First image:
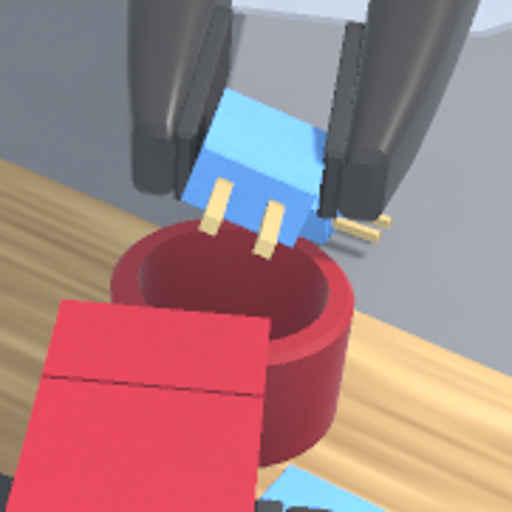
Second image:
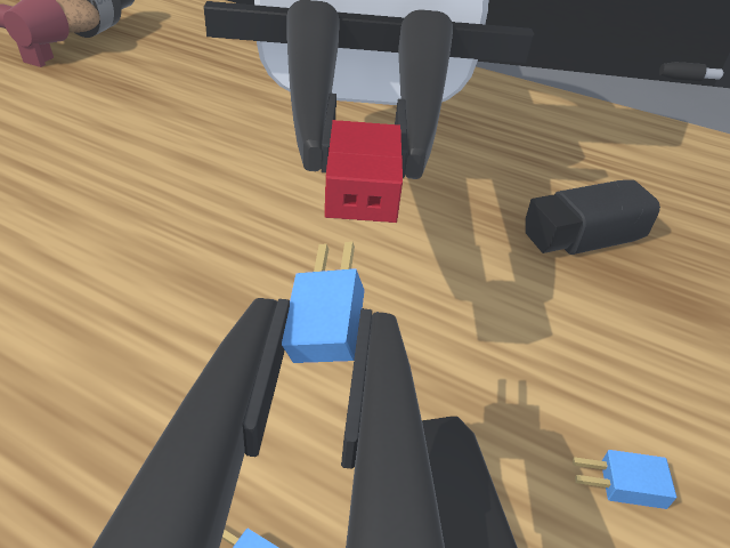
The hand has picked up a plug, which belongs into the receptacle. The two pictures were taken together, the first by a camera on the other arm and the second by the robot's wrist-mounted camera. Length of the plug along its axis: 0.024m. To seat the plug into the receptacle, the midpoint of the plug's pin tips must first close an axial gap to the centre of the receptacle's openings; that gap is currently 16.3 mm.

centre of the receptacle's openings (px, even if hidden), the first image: [164, 360]
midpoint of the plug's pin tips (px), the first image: [237, 237]
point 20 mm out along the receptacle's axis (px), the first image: [188, 219]
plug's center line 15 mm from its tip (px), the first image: [257, 169]
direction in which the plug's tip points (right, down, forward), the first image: [-0.11, 0.53, -0.84]
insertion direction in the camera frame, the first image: [-0.05, 0.66, -0.75]
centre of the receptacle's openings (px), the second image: [362, 201]
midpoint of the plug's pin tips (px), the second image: [336, 245]
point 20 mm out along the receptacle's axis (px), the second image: [359, 264]
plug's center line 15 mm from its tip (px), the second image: [325, 310]
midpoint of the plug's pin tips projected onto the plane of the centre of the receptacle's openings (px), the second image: [341, 195]
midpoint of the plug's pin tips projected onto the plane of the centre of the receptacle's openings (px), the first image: [223, 355]
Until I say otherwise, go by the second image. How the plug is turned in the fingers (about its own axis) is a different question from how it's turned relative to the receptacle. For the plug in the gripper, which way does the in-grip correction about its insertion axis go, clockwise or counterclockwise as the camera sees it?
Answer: clockwise
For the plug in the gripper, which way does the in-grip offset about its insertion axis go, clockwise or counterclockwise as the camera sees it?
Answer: counterclockwise
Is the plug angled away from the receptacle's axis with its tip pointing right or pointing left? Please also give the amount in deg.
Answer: right, 4°
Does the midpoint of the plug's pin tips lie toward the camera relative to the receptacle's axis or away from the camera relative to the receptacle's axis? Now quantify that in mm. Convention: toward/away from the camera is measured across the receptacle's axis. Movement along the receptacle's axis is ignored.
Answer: toward, 1.1 mm
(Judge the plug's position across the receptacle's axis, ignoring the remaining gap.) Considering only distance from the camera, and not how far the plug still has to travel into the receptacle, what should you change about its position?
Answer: Move it farther from the camera
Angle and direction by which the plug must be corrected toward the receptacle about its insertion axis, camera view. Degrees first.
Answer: 17° clockwise
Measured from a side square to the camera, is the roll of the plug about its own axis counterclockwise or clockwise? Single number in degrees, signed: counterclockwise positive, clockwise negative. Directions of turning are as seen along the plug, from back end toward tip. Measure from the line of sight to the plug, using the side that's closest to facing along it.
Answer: 22
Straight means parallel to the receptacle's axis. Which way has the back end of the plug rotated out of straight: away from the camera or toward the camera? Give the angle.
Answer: Away from the camera, 9°
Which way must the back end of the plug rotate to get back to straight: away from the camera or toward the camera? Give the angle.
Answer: Toward the camera, 9°
